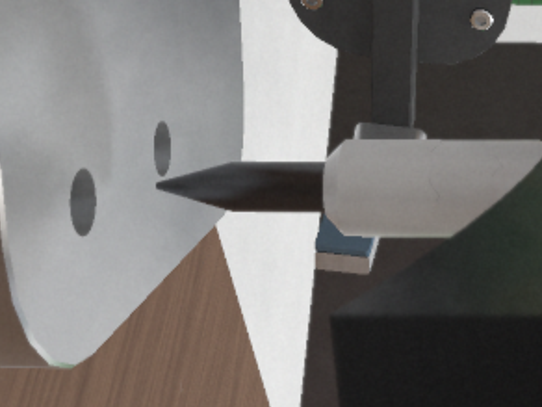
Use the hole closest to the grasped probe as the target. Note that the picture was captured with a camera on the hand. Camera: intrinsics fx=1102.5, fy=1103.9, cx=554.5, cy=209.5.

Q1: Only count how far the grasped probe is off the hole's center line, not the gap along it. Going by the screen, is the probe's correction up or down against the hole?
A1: The correction is down on the screen.
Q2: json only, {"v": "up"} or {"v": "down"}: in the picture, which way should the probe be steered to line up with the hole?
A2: {"v": "down"}
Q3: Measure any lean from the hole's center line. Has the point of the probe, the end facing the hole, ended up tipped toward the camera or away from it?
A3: Away from it
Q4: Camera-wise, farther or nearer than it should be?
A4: Farther
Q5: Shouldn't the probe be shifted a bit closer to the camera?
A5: Yes
